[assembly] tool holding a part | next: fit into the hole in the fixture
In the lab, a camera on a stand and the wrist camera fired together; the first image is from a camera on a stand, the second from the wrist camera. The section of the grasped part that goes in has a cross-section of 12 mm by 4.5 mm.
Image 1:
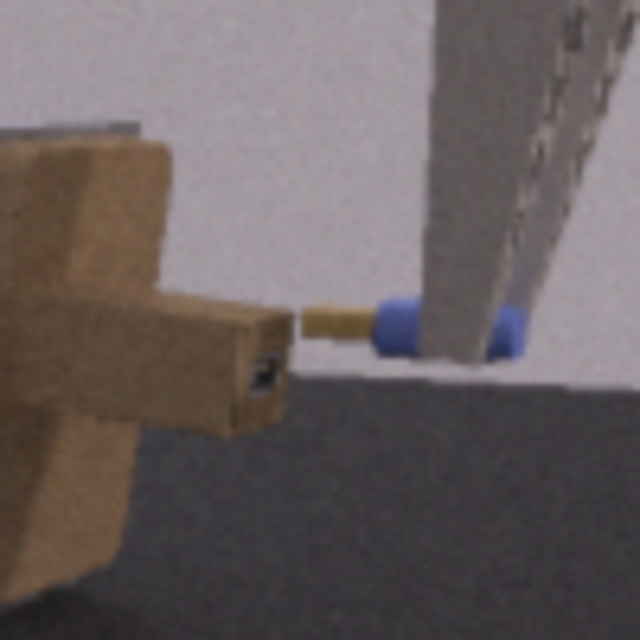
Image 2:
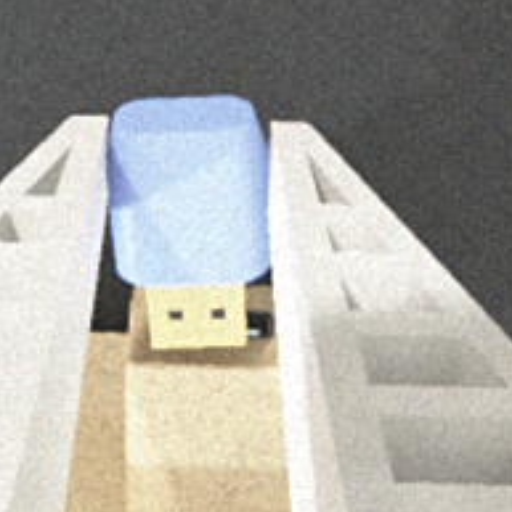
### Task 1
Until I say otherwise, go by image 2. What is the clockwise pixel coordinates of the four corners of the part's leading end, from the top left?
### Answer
(153, 325), (245, 322), (246, 346), (152, 349)
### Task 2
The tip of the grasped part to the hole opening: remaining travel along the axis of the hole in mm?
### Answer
5 mm
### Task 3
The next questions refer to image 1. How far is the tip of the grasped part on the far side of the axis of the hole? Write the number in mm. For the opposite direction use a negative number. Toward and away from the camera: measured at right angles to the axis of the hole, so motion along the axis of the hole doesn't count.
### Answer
2
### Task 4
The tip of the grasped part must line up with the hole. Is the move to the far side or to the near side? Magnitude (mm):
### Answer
2 mm to the near side
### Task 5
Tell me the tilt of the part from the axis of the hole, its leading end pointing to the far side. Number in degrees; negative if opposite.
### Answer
-4
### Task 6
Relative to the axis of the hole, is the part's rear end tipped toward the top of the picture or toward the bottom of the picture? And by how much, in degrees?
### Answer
5 degrees up
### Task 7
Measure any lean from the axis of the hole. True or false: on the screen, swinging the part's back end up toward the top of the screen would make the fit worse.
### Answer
True
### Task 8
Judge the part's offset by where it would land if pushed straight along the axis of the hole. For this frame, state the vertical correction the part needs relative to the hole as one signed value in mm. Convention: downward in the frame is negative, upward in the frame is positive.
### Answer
-9 mm
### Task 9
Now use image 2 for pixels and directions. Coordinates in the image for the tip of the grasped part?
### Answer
(199, 335)
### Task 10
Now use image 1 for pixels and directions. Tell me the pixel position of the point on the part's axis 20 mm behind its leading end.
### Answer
(434, 330)
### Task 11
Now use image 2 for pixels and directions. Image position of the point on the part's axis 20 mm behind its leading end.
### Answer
(190, 211)
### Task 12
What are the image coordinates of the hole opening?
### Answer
(223, 323)
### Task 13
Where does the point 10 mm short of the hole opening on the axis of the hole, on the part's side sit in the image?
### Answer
(226, 264)
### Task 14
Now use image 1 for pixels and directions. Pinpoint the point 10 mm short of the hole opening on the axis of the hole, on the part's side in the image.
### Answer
(326, 383)
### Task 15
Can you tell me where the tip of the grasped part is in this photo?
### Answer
(308, 320)
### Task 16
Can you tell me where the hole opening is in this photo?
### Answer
(264, 373)
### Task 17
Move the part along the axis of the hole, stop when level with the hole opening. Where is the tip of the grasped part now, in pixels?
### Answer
(279, 316)
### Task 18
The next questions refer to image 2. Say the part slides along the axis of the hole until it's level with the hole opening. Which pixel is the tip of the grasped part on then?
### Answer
(198, 364)
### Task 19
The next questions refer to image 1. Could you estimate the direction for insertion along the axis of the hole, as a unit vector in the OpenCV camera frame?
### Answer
[-0.98, -0.14, 0.14]
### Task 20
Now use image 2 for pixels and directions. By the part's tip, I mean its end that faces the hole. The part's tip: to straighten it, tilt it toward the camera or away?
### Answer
Toward, by 4°.
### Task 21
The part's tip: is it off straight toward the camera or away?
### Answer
Away, by 4°.
